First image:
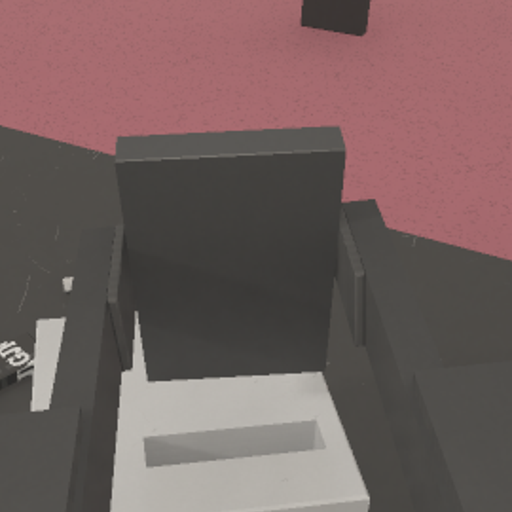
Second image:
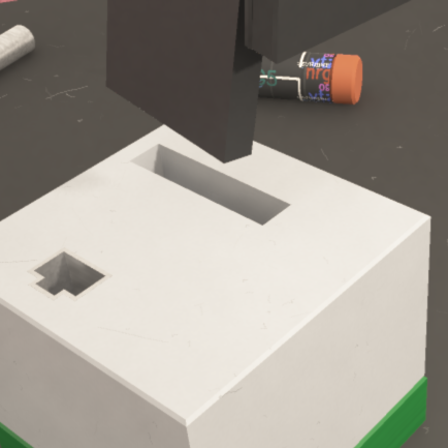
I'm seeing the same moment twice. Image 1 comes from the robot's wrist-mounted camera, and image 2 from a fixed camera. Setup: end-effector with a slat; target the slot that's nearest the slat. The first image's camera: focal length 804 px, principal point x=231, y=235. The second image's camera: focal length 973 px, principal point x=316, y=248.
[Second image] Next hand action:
Tilt the slat's top 11 deg left and 3 deg toward the camera, pivoting on its tip. Turn it 6 deg counterclockwise, as seen from its top. Move the slat 4.4 mm right and 3.0 mm away from the camera. Then slide it straight in.
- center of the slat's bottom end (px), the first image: x=235, y=364
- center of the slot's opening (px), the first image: x=234, y=442
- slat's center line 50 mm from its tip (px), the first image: x=230, y=176
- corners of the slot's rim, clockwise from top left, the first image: x=143, y=437, x=316, y=419, x=326, y=448, x=146, y=467
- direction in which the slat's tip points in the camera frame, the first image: [0.02, 0.73, 0.68]
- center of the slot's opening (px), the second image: x=207, y=182
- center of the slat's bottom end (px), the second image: x=175, y=119
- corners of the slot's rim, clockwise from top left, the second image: x=129, y=161, x=158, y=143, x=291, y=204, x=262, y=225
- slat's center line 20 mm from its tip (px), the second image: x=181, y=20
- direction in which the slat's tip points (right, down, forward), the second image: [-0.13, 0.83, 0.55]
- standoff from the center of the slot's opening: 17.3 mm
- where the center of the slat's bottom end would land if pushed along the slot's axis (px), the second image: x=186, y=193
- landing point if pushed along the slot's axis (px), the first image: x=233, y=424

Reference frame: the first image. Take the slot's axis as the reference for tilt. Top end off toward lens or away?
toward

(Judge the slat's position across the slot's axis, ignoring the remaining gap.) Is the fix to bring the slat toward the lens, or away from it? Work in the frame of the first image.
Toward the lens, 5.4 mm.
